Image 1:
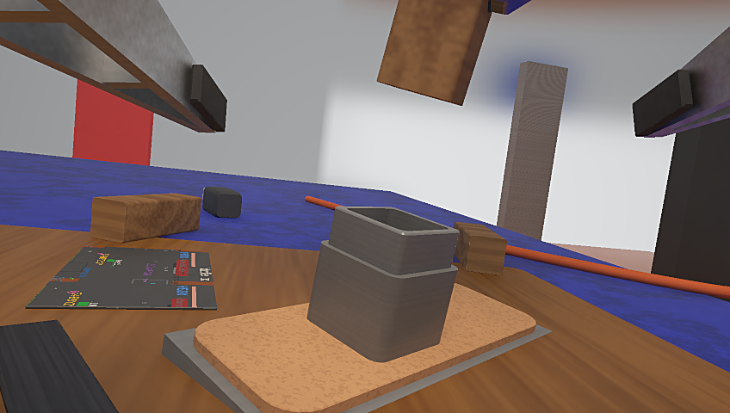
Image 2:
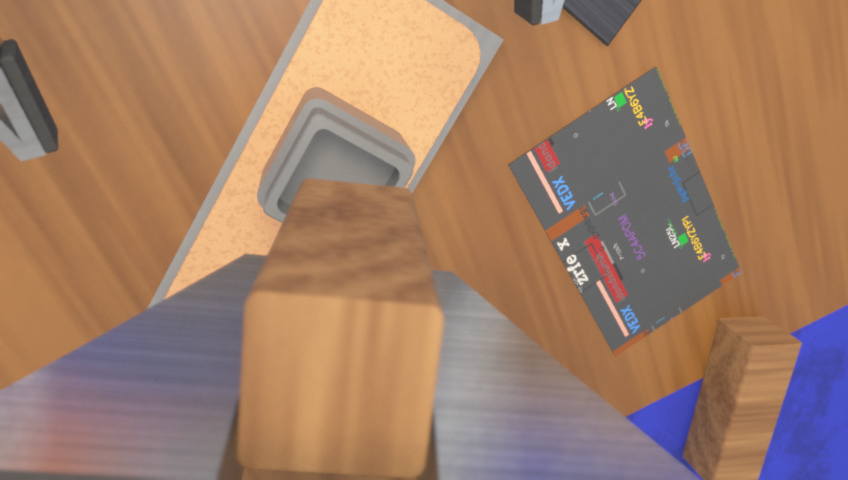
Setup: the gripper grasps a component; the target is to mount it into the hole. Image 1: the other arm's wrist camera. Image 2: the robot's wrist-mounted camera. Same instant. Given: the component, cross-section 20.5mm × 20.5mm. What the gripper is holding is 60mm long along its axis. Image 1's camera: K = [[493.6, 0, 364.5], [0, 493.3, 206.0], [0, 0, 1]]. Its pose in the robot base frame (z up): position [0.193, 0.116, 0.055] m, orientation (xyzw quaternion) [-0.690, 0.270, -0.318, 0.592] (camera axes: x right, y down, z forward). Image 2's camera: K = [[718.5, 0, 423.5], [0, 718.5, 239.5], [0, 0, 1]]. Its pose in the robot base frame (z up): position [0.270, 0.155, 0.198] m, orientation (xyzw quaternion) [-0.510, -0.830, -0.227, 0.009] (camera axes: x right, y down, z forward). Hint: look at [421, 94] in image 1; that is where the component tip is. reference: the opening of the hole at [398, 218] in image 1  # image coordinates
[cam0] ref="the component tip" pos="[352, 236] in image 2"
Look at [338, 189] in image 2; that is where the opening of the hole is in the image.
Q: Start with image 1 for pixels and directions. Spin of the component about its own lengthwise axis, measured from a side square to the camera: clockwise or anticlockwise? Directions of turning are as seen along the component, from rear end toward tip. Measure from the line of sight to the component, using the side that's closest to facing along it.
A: clockwise

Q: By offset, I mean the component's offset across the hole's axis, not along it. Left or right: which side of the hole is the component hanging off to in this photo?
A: left

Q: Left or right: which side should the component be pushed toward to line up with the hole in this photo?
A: right

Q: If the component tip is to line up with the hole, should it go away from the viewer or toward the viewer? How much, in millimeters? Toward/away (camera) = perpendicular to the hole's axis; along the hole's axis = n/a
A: toward, 0.1 mm

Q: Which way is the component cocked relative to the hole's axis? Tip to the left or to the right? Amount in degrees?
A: left, 4°

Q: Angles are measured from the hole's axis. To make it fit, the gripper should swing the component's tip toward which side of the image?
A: Right

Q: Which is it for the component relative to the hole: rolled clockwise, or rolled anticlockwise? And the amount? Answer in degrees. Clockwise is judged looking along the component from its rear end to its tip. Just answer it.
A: anticlockwise, 24°

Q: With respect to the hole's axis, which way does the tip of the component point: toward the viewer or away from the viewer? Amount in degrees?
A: away, 3°
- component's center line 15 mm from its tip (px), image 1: [437, 38]
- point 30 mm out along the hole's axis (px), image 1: [421, 112]
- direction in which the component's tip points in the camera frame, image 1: [-0.27, 0.93, 0.23]
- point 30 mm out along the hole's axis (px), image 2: [345, 229]
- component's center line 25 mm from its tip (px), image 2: [348, 280]
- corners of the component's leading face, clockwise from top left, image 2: [300, 177], [413, 188], [401, 292], [293, 283]
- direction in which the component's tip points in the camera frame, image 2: [-0.07, -0.27, 0.96]
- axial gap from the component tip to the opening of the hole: 34.8 mm
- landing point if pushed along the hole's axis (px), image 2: [343, 189]
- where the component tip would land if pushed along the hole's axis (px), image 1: [394, 217]
